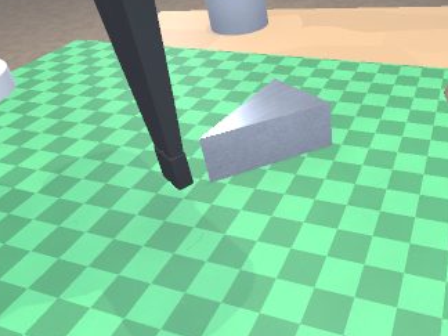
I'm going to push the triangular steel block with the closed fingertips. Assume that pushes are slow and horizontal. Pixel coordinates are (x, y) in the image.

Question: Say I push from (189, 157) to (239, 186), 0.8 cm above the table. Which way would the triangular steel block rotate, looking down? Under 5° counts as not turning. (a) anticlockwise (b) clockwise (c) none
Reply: a
